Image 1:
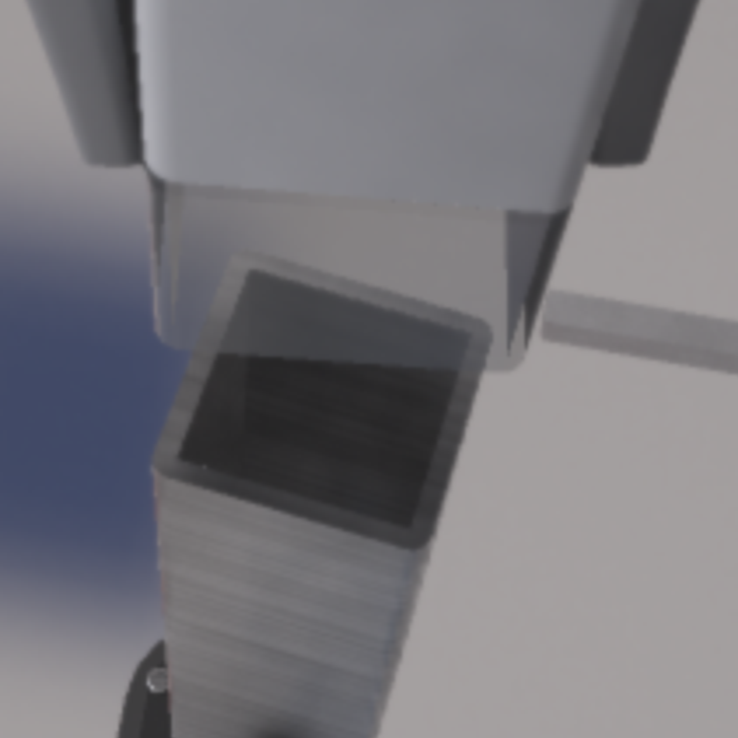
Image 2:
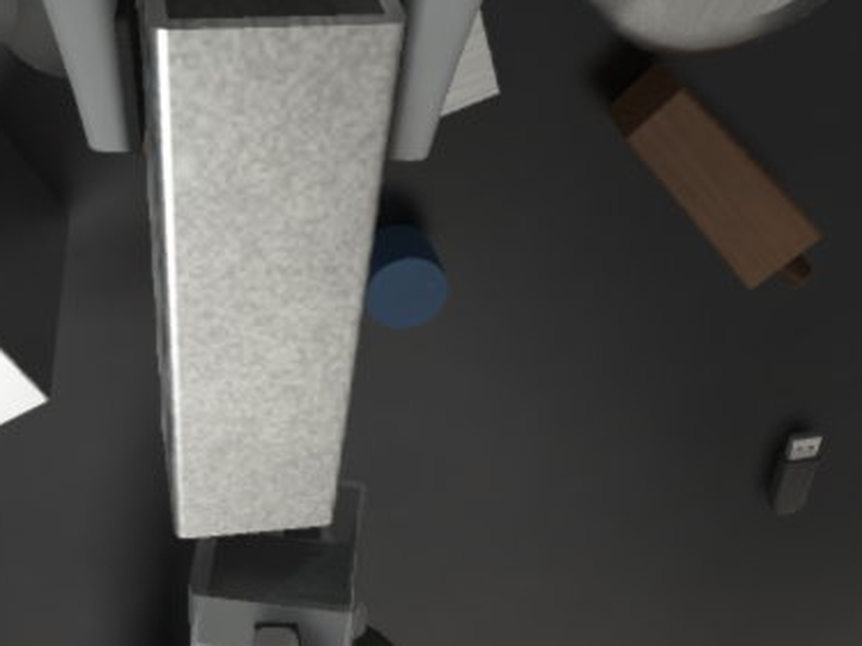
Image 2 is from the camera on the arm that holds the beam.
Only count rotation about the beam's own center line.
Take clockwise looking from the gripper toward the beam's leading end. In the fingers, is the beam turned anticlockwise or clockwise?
anticlockwise

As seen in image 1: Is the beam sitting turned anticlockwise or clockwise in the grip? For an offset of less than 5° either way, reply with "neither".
clockwise

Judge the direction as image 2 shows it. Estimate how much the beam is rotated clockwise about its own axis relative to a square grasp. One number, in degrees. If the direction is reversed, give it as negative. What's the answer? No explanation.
-9
